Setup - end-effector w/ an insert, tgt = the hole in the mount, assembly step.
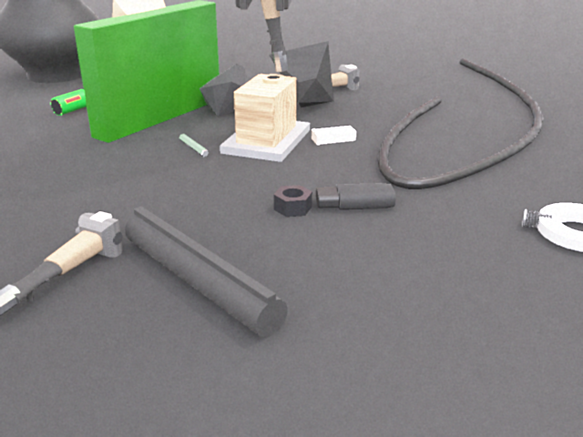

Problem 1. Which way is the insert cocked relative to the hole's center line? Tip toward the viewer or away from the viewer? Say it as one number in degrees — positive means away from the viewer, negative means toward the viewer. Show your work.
If it were straight, the insert would be seen about 75° from end-on
It's seen about 79° from end-on
Its upper end leans 79 - 75 = 4° away from the viewer, so its tip points toward the viewer
So: -4

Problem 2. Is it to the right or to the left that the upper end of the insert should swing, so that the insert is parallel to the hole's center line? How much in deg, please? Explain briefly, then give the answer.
Tip at (282, 70)
30 mm back along its center line: (274, 27)
If it were straight, that would be at (281, 26)
The difference has a component of 7.7 px to the left
At about 1.46 px/mm, that's 7.7 / 1.46 = 5.3 mm
Its upper end leans asin(5.3 / 30) = 10° that way, so its tip points to the right
So: 10° right
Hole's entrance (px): (273, 77)
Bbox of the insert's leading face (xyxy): [276, 68, 287, 72]
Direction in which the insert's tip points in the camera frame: [0.17, 0.89, 0.42]
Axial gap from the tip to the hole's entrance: 4.0 mm
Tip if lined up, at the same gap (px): (273, 71)
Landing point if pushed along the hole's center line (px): (282, 76)
